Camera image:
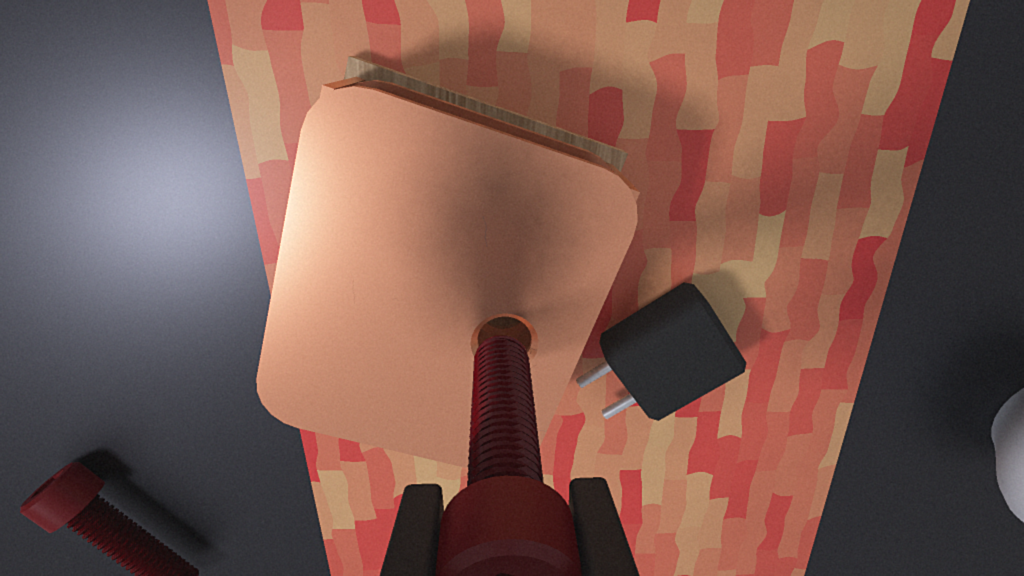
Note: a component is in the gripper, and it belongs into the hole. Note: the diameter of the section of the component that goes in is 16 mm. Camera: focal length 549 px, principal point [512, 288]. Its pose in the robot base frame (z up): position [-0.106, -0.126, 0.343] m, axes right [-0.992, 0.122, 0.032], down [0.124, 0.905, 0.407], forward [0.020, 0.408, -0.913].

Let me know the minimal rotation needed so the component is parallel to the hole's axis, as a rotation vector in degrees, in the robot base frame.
[0, 0, 0]
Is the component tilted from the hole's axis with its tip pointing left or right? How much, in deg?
0°
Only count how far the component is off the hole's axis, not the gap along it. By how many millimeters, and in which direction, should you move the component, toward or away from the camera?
1 mm away from the camera
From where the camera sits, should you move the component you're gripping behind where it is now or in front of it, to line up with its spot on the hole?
Behind
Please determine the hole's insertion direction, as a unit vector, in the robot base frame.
[0.00, 0.00, -1.00]
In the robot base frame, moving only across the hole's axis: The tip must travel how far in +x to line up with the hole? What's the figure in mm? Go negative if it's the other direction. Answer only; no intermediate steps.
-1
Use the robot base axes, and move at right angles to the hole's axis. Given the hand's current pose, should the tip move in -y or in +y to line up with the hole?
+y
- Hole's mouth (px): [504, 343]
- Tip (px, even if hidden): [501, 357]
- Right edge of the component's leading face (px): [526, 357]
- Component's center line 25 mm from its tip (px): [503, 411]
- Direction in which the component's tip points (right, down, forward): [-0.04, -0.41, 0.91]
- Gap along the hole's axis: 9 mm
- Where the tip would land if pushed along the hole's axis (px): [500, 341]
